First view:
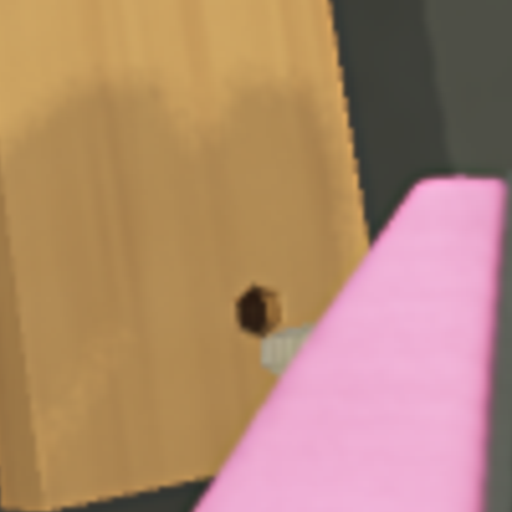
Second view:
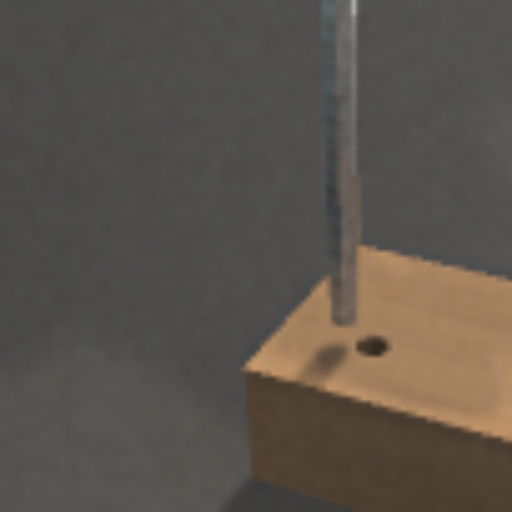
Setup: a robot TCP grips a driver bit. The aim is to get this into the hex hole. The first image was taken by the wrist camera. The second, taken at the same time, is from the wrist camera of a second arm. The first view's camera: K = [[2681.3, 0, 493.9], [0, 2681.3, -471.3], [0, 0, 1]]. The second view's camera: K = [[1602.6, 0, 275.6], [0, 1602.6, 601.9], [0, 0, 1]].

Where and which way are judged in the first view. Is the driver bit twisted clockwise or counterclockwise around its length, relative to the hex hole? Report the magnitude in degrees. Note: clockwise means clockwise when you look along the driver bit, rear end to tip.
Hard to tell from this view: probably between 21° clockwise and 8° counterclockwise. I'd look again from closer, or from another side.

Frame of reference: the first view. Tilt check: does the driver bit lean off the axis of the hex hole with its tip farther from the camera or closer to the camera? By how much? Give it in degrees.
Can't tell exactly from this view: probably between 18° closer and 10° farther. I'd look again from closer, or from another side.

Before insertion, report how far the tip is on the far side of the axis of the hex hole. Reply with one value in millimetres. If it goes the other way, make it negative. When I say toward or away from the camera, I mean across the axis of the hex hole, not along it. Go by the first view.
0

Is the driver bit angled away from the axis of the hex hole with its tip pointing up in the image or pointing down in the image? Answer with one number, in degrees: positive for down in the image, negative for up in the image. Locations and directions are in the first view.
0

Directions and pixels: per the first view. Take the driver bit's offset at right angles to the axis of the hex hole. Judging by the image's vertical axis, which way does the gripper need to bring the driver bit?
Up

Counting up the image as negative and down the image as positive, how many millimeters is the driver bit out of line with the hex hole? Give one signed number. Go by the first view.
+3 mm
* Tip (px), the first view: (278, 353)
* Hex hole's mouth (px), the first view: (260, 311)
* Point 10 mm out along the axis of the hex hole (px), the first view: (305, 303)
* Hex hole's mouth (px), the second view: (372, 346)
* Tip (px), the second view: (345, 319)
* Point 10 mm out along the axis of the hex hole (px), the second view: (372, 256)
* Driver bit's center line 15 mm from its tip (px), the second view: (342, 180)
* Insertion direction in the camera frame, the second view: [0.05, 0.73, 0.69]
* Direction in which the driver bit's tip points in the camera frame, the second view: [0.05, 0.73, 0.69]
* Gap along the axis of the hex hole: 2 mm
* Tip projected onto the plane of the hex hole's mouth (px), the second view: (345, 339)
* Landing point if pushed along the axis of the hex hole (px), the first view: (268, 354)
